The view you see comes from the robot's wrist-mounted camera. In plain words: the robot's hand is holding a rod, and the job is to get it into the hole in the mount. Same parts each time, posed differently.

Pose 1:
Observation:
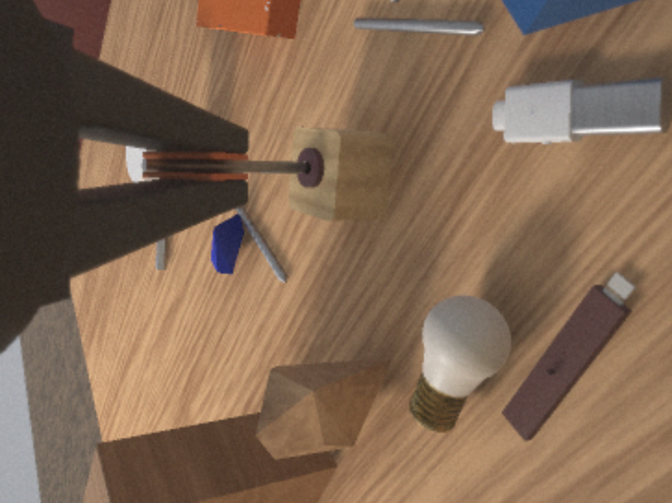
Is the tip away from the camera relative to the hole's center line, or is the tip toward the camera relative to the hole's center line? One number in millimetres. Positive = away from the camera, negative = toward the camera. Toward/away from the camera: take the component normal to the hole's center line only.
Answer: 0.0
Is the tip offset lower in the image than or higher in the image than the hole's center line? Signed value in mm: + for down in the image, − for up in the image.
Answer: 0.0
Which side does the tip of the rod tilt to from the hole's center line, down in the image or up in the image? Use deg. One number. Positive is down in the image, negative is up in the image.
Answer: 0
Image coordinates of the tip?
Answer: [306, 167]
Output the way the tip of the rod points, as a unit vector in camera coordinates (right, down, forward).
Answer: [0.89, 0.01, 0.46]
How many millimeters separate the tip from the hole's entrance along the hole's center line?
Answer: 0.2 mm

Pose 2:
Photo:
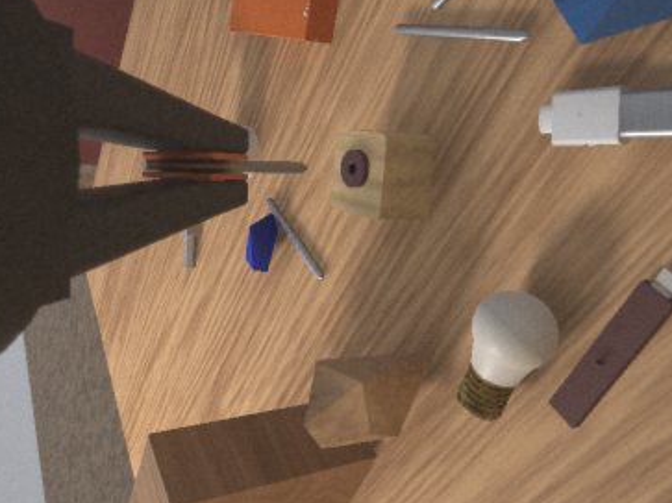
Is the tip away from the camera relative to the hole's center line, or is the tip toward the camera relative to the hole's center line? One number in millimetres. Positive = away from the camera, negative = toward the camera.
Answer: 0.0
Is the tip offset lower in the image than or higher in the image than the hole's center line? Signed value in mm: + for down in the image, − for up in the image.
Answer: 0.0
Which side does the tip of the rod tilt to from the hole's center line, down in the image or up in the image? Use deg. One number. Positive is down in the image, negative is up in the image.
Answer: 0
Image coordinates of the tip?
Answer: [306, 167]
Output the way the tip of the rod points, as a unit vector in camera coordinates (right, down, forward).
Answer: [0.89, 0.01, 0.46]
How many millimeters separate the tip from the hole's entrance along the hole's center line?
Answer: 19.3 mm

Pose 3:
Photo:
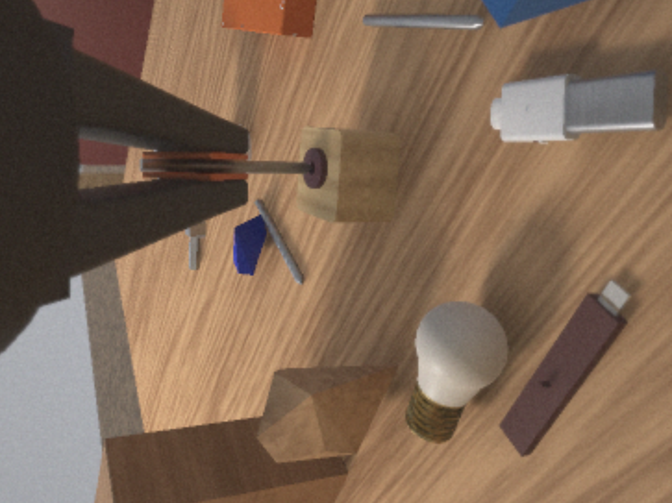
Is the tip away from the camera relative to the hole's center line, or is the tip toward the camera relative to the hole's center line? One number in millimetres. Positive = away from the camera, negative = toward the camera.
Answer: -0.1
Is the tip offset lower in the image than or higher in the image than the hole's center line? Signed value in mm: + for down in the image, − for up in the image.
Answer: 0.0
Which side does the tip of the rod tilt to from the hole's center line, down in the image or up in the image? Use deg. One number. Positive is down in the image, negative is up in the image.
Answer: 0
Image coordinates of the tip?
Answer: [311, 168]
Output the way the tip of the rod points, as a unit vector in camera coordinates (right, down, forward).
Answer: [0.93, 0.01, 0.36]
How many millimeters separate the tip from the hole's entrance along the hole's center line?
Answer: 0.2 mm

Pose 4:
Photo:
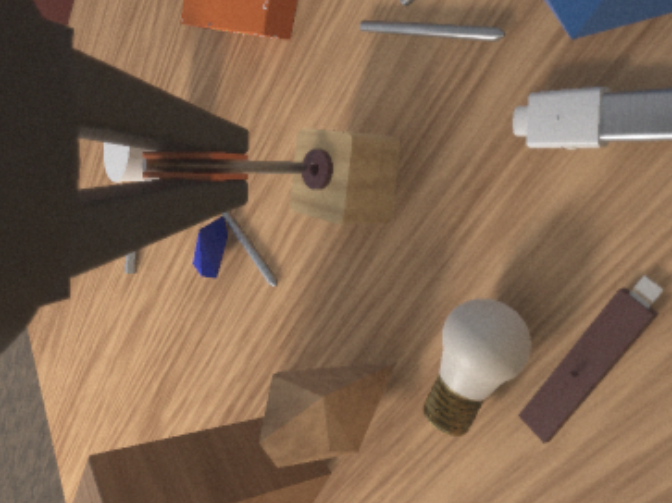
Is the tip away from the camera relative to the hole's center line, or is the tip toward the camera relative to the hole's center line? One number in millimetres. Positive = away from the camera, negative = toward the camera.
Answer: 3.7
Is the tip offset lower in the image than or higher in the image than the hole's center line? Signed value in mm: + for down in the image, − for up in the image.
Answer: -0.4
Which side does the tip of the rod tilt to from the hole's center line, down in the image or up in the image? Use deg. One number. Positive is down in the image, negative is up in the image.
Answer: -2
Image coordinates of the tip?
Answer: [306, 167]
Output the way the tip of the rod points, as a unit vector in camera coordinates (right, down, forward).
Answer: [0.89, 0.01, 0.46]
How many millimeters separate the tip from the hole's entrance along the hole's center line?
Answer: 0.2 mm

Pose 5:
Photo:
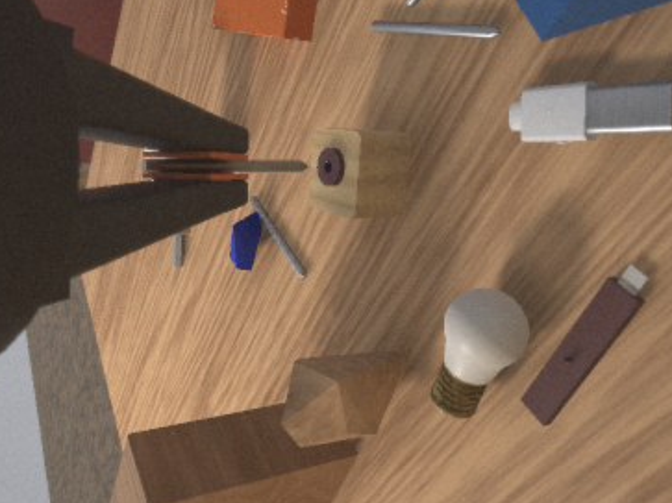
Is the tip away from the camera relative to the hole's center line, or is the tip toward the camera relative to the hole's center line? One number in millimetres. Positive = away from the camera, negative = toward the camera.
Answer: -3.6
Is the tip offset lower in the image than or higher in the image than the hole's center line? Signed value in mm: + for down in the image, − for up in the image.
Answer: -0.2
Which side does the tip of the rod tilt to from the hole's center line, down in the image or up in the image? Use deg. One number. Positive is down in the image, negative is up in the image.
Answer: 0
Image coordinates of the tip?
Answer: [307, 166]
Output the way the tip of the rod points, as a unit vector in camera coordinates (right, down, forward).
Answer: [0.89, 0.00, 0.46]
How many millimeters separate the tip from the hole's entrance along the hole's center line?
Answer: 11.3 mm

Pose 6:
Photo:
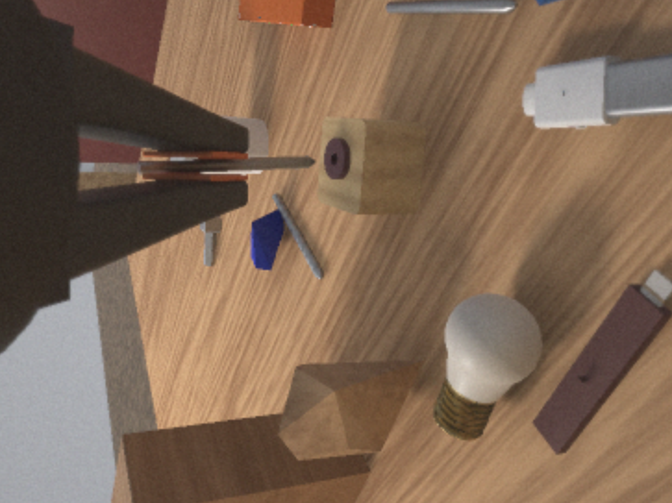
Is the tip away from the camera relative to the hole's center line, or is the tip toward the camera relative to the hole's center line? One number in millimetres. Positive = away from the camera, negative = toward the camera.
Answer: 3.6
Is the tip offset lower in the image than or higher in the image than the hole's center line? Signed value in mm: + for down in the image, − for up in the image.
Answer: 1.1
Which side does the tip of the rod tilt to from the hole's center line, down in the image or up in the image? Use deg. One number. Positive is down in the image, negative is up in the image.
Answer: -3
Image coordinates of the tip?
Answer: [314, 161]
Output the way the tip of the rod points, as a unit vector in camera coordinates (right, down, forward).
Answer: [0.96, -0.04, 0.27]
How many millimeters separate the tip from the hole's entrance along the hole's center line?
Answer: 5.2 mm

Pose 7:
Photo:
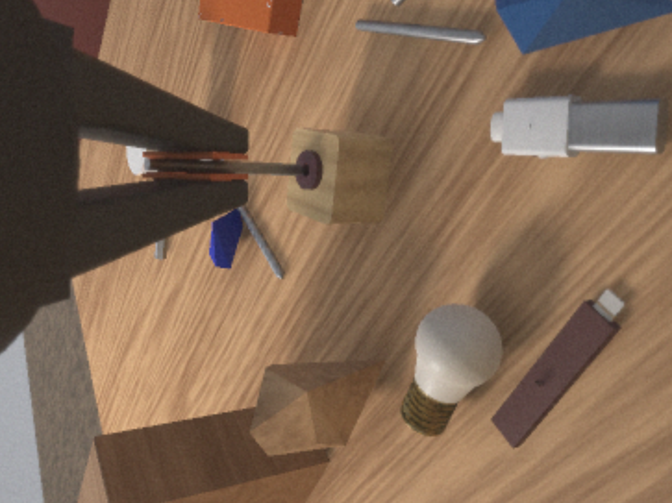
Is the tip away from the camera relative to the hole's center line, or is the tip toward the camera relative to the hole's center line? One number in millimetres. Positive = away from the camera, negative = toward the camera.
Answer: 1.1
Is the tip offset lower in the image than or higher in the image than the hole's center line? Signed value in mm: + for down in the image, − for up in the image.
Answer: 0.0
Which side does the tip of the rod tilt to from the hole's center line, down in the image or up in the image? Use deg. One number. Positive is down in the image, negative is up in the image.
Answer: 1
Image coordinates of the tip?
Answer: [303, 170]
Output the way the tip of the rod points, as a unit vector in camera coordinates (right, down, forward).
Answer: [0.85, 0.03, 0.52]
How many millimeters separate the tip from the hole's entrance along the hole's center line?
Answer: 0.2 mm

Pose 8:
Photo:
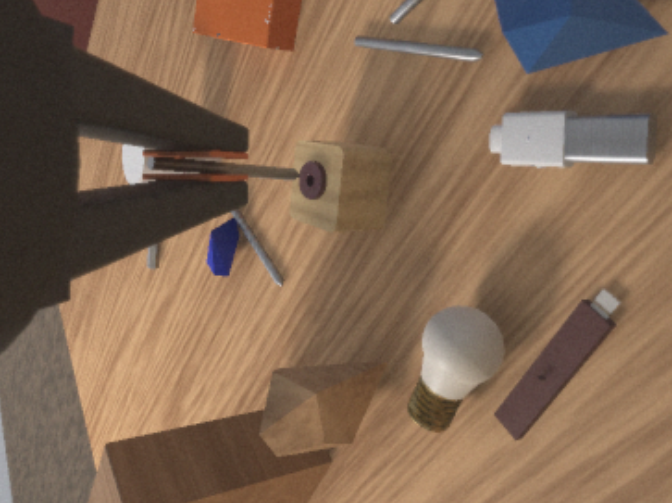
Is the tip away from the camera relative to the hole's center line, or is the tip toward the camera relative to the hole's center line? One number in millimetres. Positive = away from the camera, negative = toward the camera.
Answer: -2.8
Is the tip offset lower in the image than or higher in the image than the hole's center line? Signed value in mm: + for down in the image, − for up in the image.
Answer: -1.9
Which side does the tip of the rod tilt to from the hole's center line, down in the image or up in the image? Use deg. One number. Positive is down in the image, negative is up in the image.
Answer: 3
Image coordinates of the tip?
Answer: [298, 175]
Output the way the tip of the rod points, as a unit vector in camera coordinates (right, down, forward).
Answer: [0.81, 0.06, 0.59]
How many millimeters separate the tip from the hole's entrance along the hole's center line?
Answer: 7.0 mm
